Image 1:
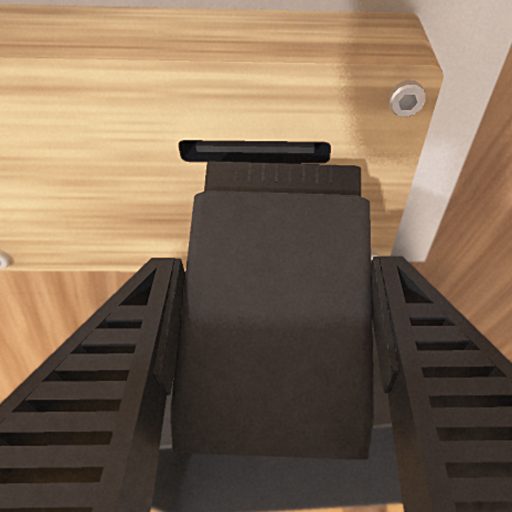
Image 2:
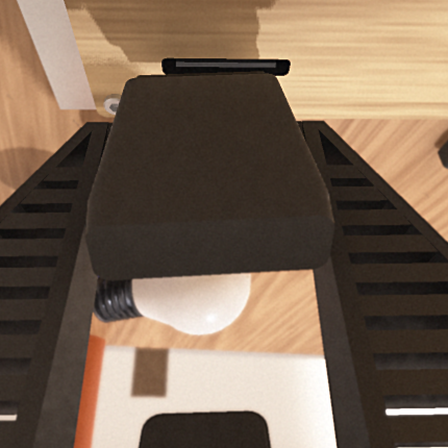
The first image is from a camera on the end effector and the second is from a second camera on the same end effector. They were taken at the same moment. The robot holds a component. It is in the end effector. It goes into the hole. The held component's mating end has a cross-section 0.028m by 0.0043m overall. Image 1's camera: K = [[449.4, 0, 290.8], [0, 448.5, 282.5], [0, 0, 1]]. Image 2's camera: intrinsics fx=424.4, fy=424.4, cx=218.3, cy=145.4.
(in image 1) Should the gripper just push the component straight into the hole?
Not yet. Tilt the component's tail end 20 deg towards the camera, pivoting on its tip. Move the component 5.4 mm left. Then push it straight in.
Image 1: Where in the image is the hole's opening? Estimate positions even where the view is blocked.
(255, 152)
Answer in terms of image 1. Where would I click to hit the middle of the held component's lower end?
(284, 168)
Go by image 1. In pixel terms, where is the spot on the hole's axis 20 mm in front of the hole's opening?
(250, 227)
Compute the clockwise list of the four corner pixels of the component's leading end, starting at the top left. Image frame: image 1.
(205, 160), (362, 164), (358, 177), (209, 172)
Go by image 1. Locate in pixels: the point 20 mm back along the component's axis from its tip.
(279, 271)
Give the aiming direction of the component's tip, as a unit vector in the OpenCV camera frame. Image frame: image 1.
[0.04, -0.95, 0.30]
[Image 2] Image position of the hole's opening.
(226, 67)
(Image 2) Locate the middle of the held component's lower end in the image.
(201, 82)
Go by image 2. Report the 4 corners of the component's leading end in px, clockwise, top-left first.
(135, 74), (266, 70), (265, 88), (137, 93)
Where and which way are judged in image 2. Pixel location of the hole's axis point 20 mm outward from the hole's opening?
(228, 136)
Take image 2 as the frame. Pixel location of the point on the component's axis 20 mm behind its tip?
(204, 127)
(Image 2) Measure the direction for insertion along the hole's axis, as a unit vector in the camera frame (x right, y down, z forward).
[-0.01, -0.79, 0.61]
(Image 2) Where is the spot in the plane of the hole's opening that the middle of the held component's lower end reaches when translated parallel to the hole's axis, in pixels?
(201, 66)
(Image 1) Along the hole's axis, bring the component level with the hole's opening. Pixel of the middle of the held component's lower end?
(283, 152)
